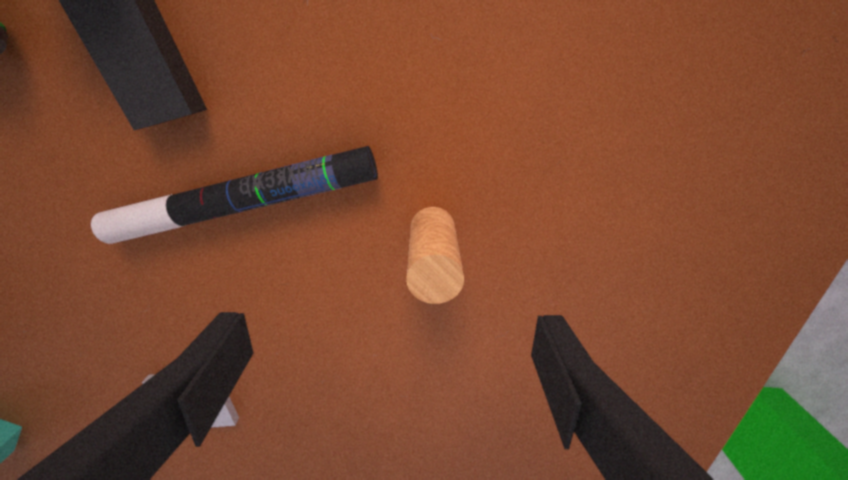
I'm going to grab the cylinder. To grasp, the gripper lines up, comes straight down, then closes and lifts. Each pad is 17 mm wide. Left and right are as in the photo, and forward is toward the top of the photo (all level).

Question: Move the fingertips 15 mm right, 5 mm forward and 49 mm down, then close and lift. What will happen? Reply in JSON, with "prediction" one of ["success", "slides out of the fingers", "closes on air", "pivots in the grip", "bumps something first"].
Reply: {"prediction": "success"}
